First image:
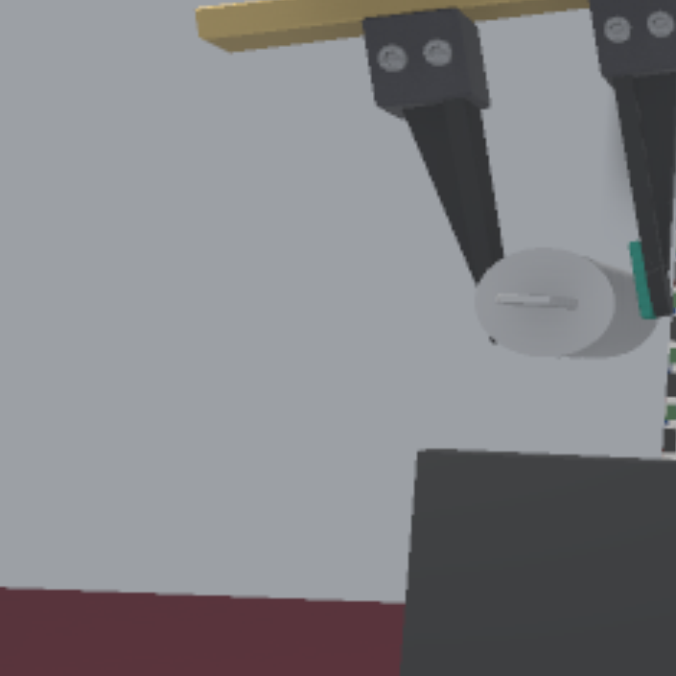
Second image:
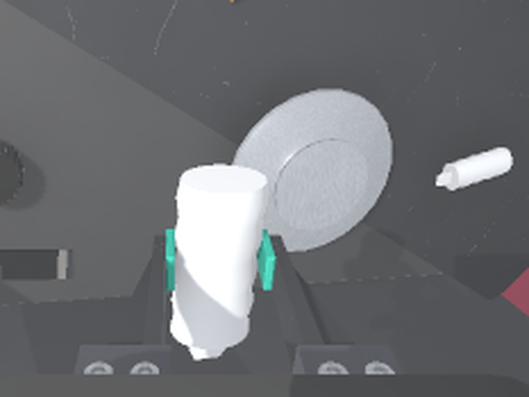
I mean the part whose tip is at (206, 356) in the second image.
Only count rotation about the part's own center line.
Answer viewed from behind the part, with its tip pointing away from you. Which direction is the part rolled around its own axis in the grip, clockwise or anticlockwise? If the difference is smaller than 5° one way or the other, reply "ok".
Anticlockwise
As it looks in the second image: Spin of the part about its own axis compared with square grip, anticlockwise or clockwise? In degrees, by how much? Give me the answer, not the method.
13° anticlockwise
